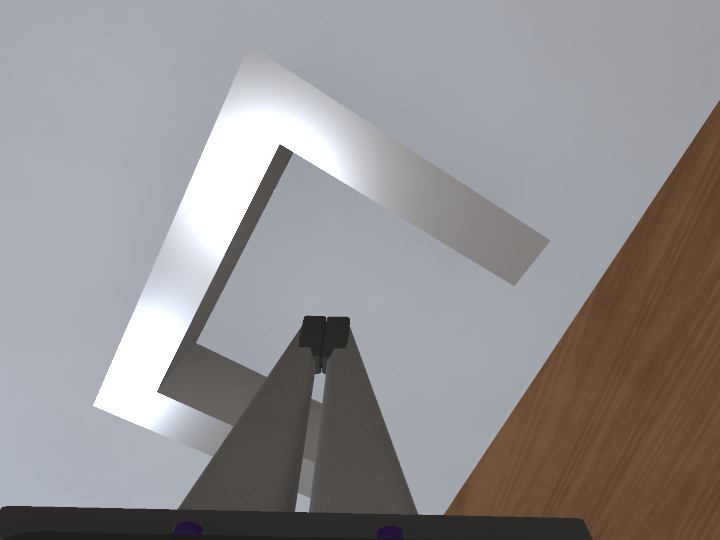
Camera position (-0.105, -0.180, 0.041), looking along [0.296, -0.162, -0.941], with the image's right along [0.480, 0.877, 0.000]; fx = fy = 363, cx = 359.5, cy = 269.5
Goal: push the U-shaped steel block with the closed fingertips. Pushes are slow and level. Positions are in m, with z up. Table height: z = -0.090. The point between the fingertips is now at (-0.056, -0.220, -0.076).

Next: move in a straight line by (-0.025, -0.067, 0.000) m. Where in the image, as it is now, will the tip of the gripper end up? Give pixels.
(137, 348)

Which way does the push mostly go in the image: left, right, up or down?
left

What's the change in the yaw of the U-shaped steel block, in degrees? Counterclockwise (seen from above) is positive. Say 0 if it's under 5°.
-12

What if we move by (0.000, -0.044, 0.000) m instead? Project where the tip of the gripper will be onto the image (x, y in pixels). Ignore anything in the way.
(227, 373)

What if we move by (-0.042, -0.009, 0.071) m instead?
(93, 356)

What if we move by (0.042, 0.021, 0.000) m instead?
(428, 386)

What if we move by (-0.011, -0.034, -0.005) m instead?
(237, 334)

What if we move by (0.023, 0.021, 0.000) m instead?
(407, 348)

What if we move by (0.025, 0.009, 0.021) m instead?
(385, 400)
